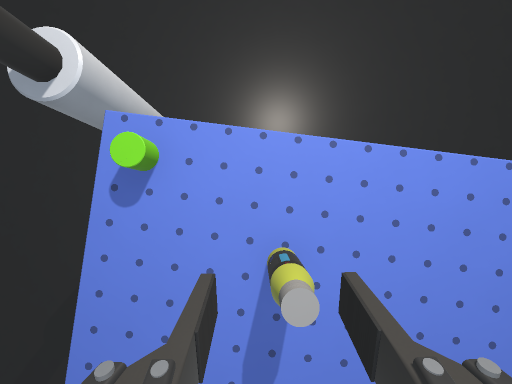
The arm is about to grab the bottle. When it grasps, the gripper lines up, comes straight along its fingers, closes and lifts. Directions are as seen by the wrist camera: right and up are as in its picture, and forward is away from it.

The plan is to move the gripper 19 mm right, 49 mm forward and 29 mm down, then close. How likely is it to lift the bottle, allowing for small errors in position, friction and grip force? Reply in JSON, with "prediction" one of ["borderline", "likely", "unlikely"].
{"prediction": "borderline"}

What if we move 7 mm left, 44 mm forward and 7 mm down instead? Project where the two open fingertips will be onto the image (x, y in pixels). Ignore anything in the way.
(217, 275) and (306, 275)

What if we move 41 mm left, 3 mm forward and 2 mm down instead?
(137, 294) and (256, 293)

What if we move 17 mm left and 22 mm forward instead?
(195, 277) and (297, 276)

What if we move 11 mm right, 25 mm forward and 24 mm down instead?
(241, 314) and (342, 313)

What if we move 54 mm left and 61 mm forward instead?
(160, 257) and (239, 257)

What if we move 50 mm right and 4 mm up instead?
(317, 285) and (440, 284)
